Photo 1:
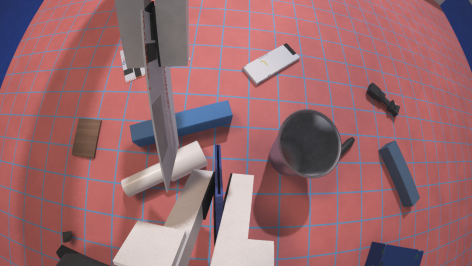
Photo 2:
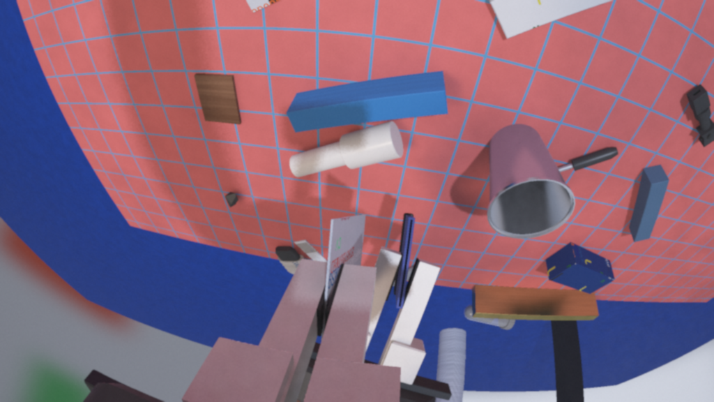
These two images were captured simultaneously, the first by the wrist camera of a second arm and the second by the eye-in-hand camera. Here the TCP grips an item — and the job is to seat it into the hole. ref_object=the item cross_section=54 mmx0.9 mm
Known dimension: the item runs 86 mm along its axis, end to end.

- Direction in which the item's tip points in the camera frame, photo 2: [0.16, 0.02, 0.99]
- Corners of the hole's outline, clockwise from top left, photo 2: x=410, y=220, x=412, y=221, x=401, y=305, x=398, y=305
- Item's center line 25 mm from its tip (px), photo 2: x=354, y=265
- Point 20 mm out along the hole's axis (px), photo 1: x=218, y=135
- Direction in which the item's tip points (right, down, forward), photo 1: [0.02, 0.91, 0.41]
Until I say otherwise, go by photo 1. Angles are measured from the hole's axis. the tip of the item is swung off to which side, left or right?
right
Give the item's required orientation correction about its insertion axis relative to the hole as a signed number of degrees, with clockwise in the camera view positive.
2°
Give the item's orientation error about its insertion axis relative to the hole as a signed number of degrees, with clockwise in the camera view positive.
-2°
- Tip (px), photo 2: x=360, y=258
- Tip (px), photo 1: x=173, y=164
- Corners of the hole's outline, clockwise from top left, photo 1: x=216, y=145, x=218, y=145, x=220, y=192, x=217, y=193
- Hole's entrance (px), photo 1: x=218, y=165
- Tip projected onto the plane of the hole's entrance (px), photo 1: x=173, y=165
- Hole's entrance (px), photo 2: x=405, y=264
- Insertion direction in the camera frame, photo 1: [-0.04, 0.91, 0.41]
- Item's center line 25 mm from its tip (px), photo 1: x=167, y=127
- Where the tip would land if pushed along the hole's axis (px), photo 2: x=360, y=258
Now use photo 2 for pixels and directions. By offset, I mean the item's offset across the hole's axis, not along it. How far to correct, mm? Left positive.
-27.3 mm
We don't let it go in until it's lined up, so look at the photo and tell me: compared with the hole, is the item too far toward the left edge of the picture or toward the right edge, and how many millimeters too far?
Toward the left edge, 27.3 mm
